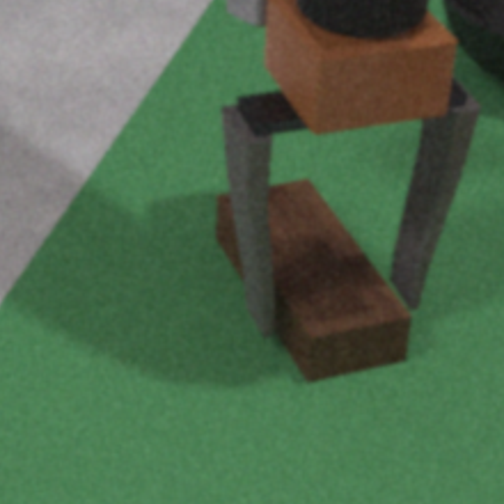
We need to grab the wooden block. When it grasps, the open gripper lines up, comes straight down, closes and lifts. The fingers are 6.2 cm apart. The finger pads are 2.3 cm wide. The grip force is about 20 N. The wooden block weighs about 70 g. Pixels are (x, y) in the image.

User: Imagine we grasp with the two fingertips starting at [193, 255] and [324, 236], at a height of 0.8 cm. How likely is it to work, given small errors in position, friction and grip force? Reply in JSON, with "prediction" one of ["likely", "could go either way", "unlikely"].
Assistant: {"prediction": "could go either way"}
